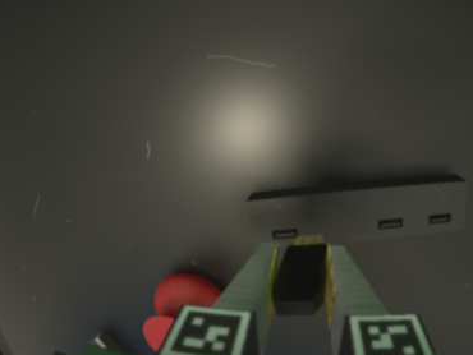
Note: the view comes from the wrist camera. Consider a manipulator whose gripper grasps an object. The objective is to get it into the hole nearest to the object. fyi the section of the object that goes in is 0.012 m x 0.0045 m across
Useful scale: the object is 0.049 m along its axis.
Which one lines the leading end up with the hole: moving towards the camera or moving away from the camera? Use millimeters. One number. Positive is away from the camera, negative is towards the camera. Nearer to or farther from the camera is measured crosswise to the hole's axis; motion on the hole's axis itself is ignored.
+4.2
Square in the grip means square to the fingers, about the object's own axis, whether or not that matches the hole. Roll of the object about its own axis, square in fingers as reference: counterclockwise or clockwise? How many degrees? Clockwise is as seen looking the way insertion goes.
counterclockwise, 9°
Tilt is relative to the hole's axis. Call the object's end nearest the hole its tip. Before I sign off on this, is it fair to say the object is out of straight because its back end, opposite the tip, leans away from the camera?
No
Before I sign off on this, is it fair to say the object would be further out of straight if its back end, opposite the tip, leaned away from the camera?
No
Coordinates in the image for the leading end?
[310, 240]
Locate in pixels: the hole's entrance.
[284, 234]
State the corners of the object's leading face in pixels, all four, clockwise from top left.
[296, 236], [323, 234], [324, 243], [297, 245]
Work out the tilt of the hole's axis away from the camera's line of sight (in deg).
26°
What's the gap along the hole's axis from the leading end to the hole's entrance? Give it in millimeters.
11.2 mm
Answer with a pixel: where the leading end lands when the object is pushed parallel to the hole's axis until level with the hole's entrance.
[310, 229]
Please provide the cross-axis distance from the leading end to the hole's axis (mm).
12.8 mm
